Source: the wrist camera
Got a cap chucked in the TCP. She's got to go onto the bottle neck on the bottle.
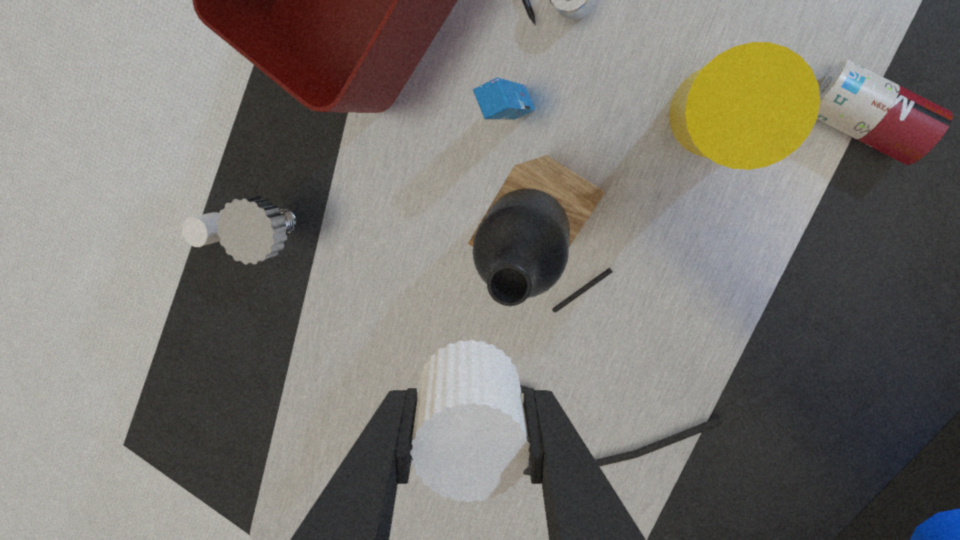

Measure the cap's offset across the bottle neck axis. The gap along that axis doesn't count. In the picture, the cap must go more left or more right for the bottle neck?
More right

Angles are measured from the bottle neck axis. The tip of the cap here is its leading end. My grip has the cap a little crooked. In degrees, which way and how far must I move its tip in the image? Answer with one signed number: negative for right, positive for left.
-11°

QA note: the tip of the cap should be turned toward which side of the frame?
Right

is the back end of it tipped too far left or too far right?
right

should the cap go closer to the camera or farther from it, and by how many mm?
farther from the camera, 4.6 mm

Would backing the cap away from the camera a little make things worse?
No

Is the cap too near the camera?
Yes
